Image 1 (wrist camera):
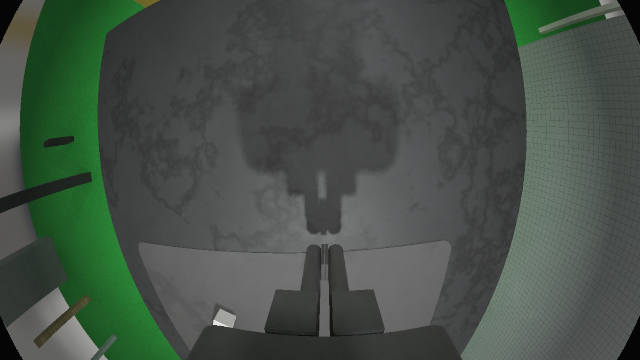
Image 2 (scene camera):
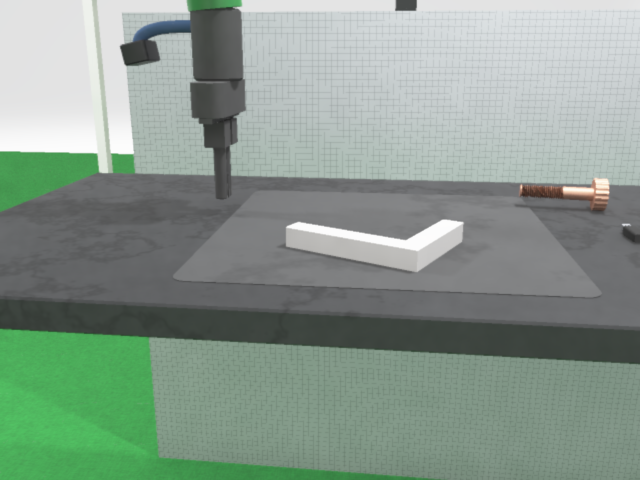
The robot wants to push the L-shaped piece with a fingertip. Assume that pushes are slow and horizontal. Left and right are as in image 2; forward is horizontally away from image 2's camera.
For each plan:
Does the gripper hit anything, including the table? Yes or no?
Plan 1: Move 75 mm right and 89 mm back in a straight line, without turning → No
